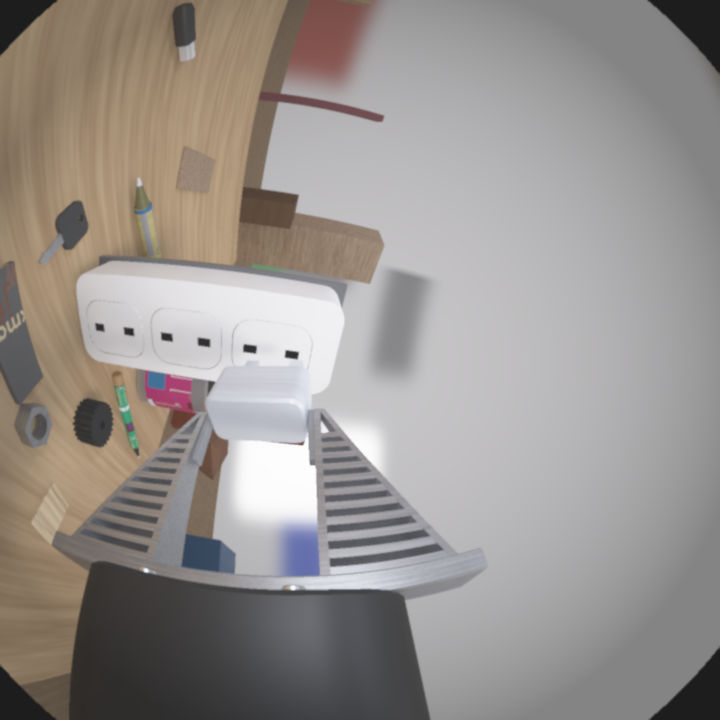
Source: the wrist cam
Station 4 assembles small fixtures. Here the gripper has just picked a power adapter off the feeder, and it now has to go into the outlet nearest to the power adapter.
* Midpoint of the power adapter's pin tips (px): (275, 363)
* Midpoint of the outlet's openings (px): (270, 351)
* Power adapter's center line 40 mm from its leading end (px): (255, 420)
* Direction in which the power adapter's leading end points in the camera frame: [-0.03, -0.53, 0.85]
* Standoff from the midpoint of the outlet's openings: 9.3 mm
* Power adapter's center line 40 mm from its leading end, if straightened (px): (266, 419)
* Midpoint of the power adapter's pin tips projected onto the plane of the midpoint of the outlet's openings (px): (276, 354)
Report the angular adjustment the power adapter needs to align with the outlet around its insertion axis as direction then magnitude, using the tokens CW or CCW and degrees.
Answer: CW 13
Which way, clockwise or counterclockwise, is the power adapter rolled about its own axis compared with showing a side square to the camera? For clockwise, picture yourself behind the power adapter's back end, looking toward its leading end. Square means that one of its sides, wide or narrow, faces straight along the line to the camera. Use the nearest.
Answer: Counterclockwise
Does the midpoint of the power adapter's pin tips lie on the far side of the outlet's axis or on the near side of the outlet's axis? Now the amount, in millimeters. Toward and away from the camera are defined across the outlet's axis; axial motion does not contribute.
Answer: Far side, 0.6 mm
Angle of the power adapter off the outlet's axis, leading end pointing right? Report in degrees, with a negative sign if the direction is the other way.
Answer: 6
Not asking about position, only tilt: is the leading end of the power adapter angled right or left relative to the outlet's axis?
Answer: Right
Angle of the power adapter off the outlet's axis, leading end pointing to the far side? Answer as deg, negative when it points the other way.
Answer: -2
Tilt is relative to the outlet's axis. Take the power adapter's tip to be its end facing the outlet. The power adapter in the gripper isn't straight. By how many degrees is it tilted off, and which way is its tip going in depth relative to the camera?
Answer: 2°, tip toward the camera
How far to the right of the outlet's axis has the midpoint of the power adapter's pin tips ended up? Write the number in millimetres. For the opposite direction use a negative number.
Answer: 3.2
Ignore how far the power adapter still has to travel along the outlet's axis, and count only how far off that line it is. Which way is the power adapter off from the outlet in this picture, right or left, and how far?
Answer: Right, 3.2 mm
